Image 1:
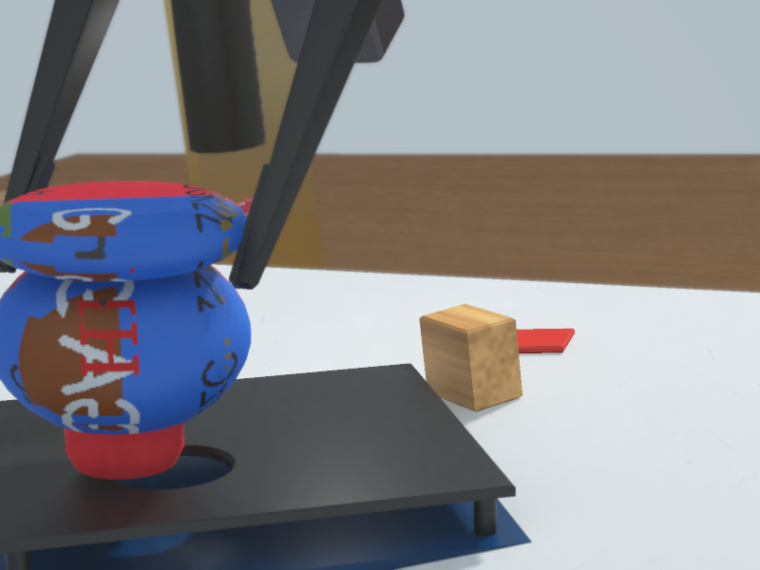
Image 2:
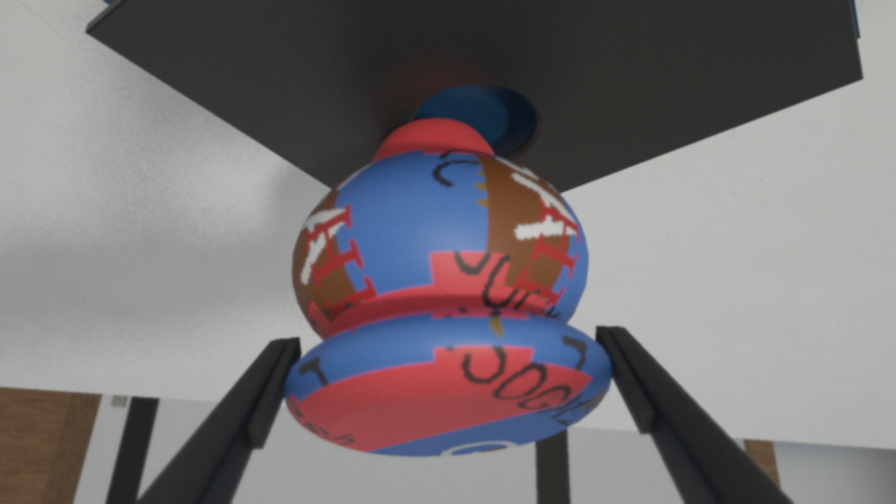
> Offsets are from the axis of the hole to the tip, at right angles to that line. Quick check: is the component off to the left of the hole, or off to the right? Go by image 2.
It's off to the left.
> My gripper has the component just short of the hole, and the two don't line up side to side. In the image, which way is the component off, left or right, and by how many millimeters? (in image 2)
Left, 9.3 mm
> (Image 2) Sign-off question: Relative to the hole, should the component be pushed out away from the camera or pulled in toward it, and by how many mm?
In toward the camera, 4.6 mm
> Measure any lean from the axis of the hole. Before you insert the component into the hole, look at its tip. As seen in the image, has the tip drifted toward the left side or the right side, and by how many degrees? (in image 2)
The left side, 2 degrees
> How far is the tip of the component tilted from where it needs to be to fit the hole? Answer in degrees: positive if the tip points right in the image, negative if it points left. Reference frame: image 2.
-2°
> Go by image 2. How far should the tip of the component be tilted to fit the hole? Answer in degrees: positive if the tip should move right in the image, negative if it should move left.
+2°
